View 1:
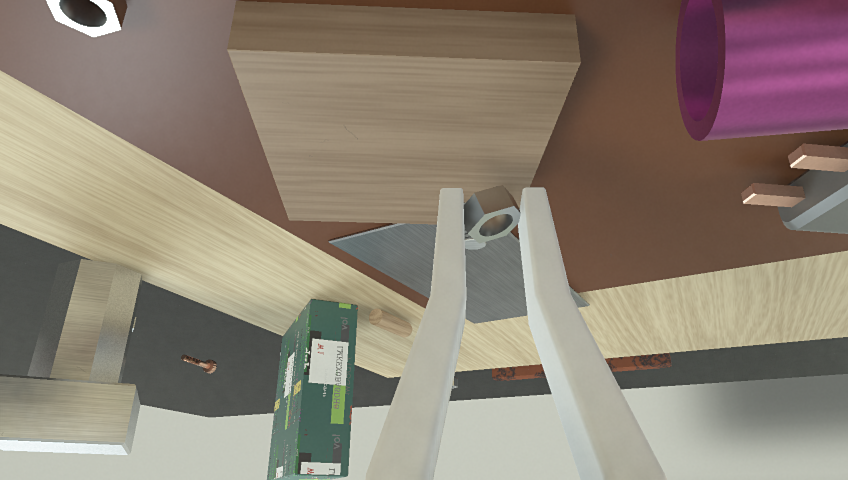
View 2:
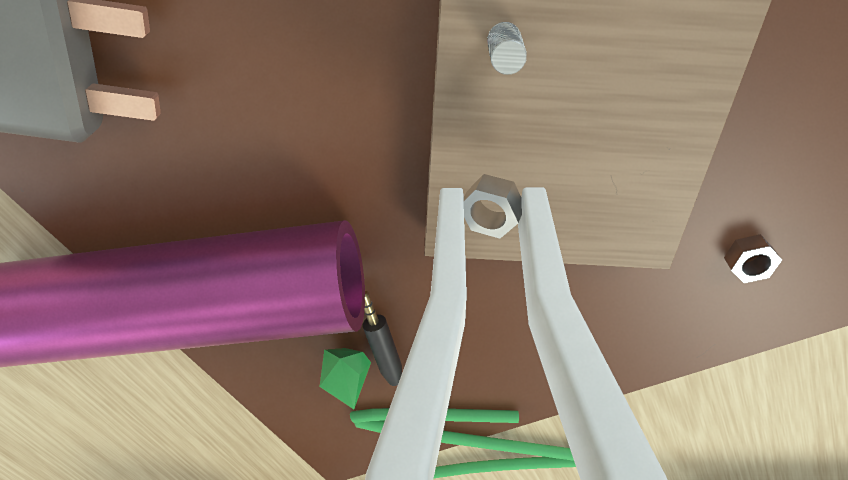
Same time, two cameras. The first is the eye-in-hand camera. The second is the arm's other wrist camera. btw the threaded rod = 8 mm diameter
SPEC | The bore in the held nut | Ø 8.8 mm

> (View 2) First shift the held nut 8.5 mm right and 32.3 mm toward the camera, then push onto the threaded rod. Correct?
Not yet. Swing the held nut's tail end 21° right, pivoting on its leading end. Then make that move, and slide it straight on.
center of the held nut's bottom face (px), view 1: [485, 203]
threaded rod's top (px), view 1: [473, 244]
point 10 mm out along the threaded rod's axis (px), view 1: [474, 276]
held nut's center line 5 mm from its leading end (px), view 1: [493, 219]
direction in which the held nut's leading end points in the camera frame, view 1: [-0.34, -0.80, 0.49]
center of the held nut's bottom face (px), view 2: [496, 197]
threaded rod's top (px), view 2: [508, 57]
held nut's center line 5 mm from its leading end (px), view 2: [490, 210]
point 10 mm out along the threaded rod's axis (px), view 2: [513, 75]
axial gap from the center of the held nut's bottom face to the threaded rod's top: 3.7 mm
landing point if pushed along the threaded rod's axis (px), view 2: [495, 189]
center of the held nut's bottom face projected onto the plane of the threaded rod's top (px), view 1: [484, 190]
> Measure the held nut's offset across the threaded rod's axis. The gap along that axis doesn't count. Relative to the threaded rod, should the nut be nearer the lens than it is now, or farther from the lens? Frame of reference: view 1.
Farther
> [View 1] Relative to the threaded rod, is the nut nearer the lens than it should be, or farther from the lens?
Nearer
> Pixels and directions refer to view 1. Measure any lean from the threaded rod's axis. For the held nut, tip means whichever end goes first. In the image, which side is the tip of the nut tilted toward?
Left
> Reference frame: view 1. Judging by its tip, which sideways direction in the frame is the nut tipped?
Left
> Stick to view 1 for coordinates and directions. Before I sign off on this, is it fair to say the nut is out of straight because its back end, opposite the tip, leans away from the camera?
No
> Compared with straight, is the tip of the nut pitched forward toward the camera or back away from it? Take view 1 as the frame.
The tip is pitched back away from the camera.
